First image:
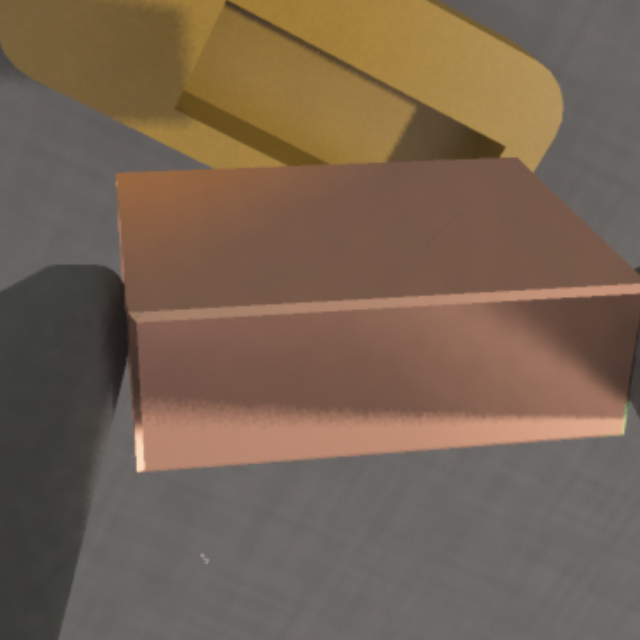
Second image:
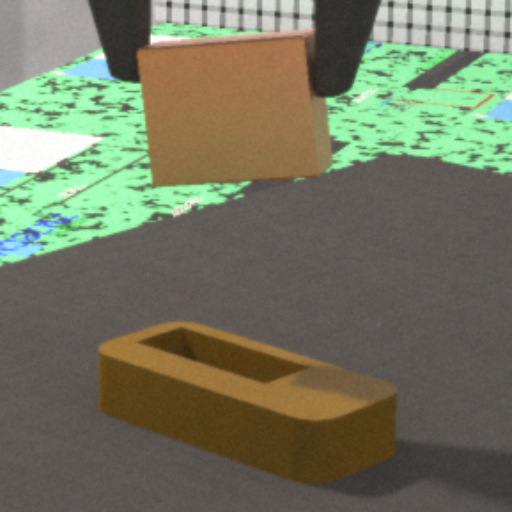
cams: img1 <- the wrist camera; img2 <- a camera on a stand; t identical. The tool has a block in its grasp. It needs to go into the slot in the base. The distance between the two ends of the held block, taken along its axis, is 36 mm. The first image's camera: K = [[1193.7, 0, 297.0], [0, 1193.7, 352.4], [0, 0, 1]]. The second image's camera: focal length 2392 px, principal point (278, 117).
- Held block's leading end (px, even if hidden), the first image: (318, 228)
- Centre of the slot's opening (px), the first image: (341, 128)
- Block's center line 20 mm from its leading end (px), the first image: (355, 302)
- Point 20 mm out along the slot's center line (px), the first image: (349, 161)
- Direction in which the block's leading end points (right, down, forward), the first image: [-0.16, -0.45, 0.88]
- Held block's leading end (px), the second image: (243, 177)
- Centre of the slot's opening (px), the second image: (221, 354)
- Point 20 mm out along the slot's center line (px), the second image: (222, 281)
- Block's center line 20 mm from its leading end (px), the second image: (234, 101)
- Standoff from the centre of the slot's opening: 48.5 mm
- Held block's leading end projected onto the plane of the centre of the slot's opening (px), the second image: (240, 356)
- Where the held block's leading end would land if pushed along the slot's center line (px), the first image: (307, 130)

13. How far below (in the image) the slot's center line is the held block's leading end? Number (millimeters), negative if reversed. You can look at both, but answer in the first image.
+0.3

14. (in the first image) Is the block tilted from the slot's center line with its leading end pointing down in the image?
No

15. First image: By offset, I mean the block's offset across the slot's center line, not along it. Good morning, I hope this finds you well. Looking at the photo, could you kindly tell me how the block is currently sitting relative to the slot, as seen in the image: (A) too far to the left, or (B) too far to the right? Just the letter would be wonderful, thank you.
A

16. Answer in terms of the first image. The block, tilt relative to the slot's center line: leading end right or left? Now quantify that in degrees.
8° left

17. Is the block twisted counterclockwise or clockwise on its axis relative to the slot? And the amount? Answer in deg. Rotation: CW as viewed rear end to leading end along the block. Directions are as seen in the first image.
27° counterclockwise

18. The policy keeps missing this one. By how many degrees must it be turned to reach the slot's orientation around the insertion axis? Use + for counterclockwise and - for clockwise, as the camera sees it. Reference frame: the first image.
-27°

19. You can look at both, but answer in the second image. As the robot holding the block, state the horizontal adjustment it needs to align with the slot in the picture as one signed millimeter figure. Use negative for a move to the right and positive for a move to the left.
+5.0 mm

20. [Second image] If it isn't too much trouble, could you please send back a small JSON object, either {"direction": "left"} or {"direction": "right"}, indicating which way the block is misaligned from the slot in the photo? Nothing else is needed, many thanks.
{"direction": "right"}
